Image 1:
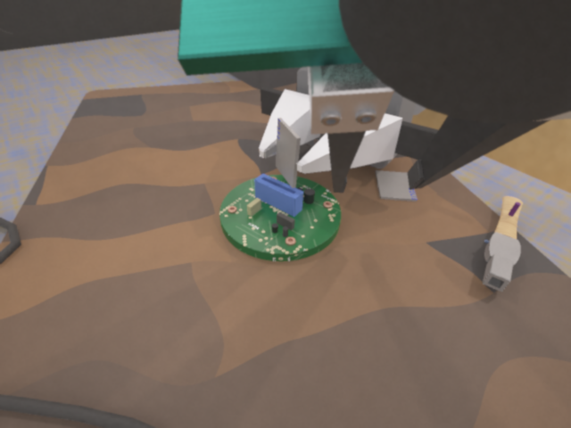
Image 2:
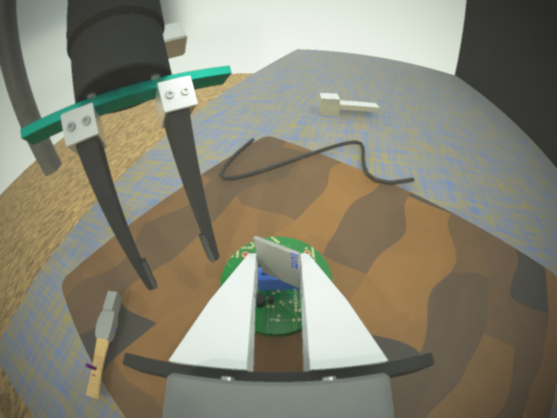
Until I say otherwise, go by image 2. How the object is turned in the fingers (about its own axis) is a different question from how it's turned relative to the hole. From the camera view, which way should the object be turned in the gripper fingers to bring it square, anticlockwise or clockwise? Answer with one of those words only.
anticlockwise
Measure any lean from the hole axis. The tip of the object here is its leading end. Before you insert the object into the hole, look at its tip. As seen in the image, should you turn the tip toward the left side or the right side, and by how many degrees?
The left side, 3 degrees
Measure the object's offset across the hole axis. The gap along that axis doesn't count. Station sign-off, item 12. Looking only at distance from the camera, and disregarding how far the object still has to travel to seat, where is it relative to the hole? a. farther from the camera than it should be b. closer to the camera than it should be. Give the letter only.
b
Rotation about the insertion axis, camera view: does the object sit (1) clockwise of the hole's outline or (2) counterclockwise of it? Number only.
1
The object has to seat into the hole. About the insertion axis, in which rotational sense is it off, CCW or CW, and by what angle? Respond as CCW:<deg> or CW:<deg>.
CW:28
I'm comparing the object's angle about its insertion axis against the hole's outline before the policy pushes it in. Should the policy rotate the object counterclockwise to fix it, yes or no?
Yes.
